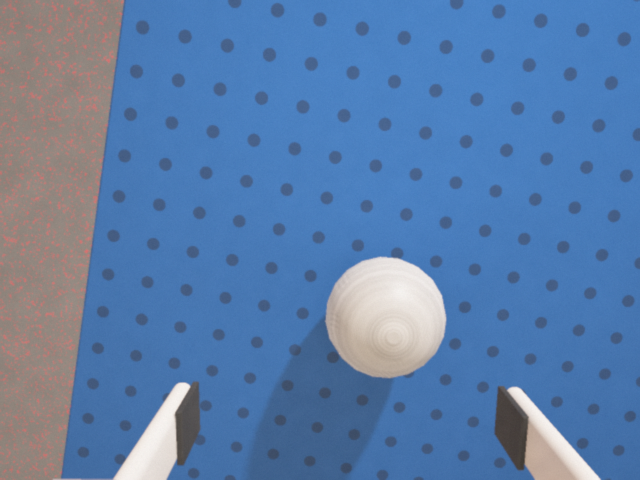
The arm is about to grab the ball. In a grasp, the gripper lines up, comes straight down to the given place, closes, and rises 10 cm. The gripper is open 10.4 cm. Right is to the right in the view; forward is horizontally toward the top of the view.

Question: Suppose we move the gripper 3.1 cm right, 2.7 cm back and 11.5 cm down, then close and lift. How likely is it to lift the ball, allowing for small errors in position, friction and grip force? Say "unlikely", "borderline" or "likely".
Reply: borderline

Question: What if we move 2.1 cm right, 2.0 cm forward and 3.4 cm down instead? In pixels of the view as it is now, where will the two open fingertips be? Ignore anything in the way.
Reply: (269, 319) and (520, 322)

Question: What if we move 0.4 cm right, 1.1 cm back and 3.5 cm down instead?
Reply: (232, 389) and (474, 392)

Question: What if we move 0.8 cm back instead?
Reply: (200, 427) and (494, 431)

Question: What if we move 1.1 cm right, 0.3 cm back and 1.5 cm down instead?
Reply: (237, 392) and (508, 396)

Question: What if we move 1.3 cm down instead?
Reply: (208, 387) and (482, 391)

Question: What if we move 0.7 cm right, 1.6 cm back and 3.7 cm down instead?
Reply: (238, 396) and (477, 399)

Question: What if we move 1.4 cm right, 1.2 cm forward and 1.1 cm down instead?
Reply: (244, 359) and (525, 363)
